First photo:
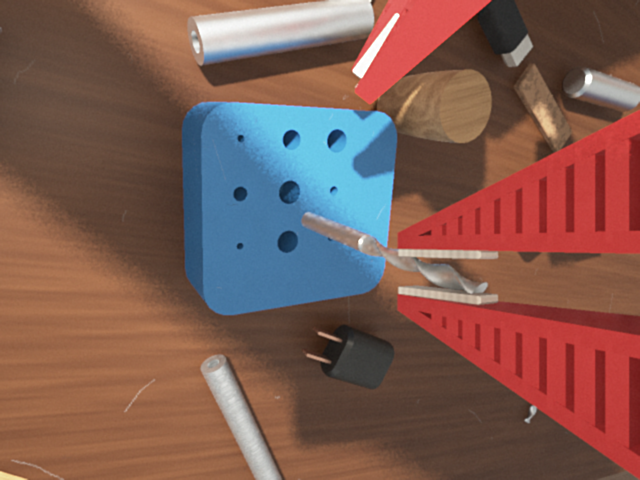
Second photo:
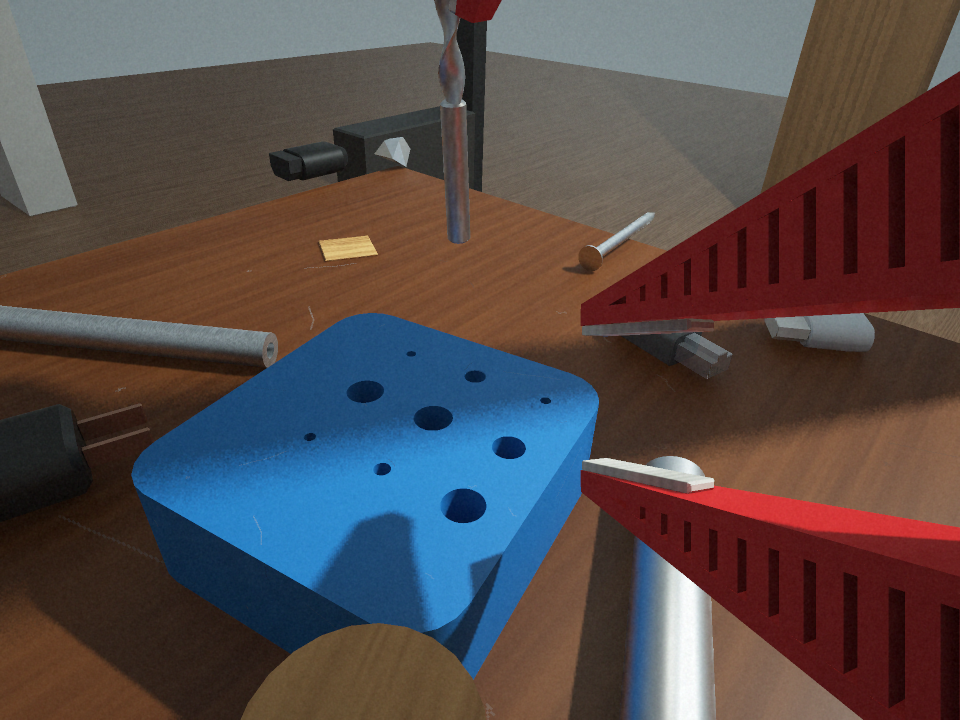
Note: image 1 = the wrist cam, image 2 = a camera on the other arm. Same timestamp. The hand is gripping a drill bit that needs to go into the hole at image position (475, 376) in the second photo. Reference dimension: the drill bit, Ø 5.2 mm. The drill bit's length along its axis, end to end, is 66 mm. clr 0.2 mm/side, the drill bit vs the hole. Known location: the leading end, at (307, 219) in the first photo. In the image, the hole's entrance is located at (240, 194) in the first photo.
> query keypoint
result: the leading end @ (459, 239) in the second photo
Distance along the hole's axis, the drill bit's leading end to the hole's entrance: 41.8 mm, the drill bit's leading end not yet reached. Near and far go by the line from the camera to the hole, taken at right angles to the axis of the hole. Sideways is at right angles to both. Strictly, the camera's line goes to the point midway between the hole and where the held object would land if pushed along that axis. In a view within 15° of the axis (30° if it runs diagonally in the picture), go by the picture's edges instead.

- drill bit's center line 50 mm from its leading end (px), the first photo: (421, 266)
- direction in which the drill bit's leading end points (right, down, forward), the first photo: [-0.56, -0.26, 0.79]
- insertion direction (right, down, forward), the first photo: [-0.49, -0.26, 0.83]
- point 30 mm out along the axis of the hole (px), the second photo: (478, 276)
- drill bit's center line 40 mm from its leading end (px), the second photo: (450, 44)
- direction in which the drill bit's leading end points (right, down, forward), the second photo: [0.02, 0.79, 0.61]
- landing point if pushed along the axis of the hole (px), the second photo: (457, 388)
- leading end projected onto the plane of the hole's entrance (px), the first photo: (258, 196)
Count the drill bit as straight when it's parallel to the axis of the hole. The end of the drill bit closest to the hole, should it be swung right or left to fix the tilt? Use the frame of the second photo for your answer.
It should be swung left.
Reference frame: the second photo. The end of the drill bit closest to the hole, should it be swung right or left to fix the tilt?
It should be swung left.
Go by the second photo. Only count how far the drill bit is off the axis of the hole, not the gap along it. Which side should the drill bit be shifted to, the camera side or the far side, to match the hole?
The far side, 5.8 mm.
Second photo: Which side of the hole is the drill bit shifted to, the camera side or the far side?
The camera side, 5.8 mm.
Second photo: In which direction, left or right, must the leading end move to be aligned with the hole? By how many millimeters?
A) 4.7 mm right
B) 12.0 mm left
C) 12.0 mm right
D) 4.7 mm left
A
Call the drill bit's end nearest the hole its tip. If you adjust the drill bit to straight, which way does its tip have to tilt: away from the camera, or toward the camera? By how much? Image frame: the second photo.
Toward the camera, 4.1 degrees
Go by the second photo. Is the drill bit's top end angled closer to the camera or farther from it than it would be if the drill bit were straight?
It's angled closer to the camera.
